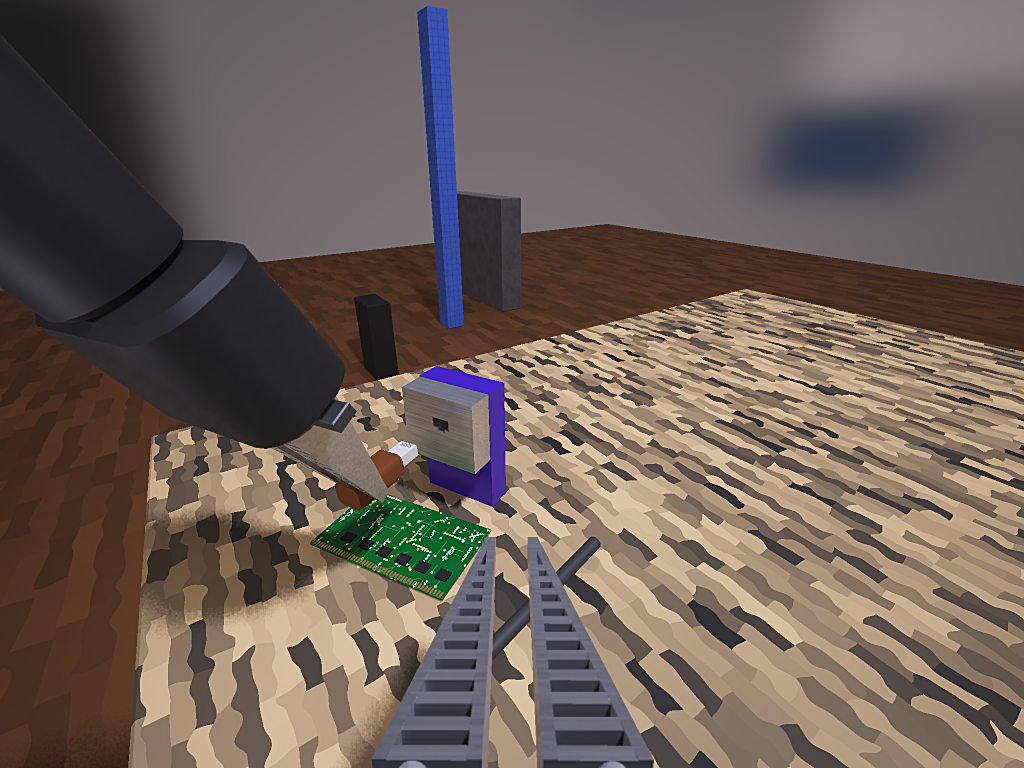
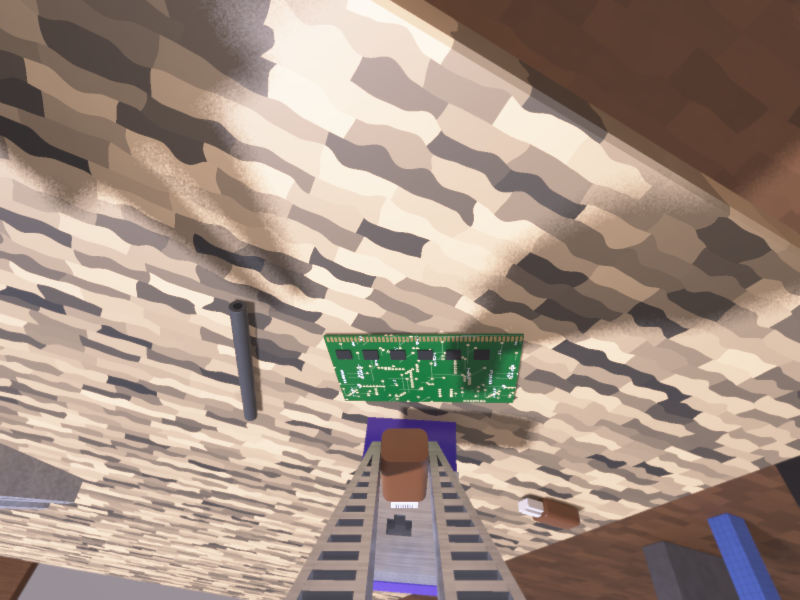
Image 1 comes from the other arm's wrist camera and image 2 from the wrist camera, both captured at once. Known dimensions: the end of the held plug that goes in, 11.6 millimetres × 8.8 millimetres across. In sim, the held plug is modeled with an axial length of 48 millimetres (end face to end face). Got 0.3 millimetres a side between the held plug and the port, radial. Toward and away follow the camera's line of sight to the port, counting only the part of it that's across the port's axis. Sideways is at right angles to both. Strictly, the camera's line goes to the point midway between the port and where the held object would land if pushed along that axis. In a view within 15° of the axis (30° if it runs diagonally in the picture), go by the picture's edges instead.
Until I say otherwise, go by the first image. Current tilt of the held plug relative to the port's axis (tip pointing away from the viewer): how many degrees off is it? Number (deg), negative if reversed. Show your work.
Tip at (410, 447)
30 mm back along its center line: (373, 477)
If it were straight, that would be at (372, 475)
The difference has a component of 1.1 px away from the viewer
At about 1.04 px/mm, that's 1.1 / 1.04 = 1.1 mm
Its rear end leans asin(1.1 / 30) = 2° that way, so its tip points toward the viewer
So: -2

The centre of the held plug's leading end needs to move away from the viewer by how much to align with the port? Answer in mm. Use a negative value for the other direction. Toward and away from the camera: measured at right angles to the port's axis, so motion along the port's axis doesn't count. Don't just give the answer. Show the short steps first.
The first image: tip at (410, 447), port at (440, 424)
The second image: tip at (404, 500), port at (399, 527)
Let g be the gap along the axis, d the offset away from the first image's camera, and s the offset downward in the first image
s ≈ 0.6 mm
In the first image it looks 22.1 mm out along the axis: 0.75 g + 0.66 d = 22.1
In the second image it looks 2.7 mm across the axis (right is positive): 0.81 d - 0.58 s = 2.7
Solving: g = 26.2 mm, d = 3.8 mm
So: -3.8

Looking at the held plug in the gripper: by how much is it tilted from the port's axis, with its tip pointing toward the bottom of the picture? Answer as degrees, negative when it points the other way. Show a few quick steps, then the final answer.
Tip at (410, 447)
30 mm back along its center line: (373, 477)
If it were straight, that would be at (372, 475)
The difference has a component of 1.8 px toward the bottom of the picture
At about 1.87 px/mm, that's 1.8 / 1.87 = 1.0 mm
Its rear end leans asin(1.0 / 30) = 2° that way, so its tip points toward the top of the picture
So: -2
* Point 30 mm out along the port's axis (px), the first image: (408, 447)
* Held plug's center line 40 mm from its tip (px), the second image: (404, 455)
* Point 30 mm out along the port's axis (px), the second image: (398, 503)
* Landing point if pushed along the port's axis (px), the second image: (404, 521)
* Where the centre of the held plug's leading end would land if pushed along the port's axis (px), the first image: (437, 427)

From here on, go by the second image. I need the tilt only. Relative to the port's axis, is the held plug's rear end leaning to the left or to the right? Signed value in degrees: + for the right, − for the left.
1
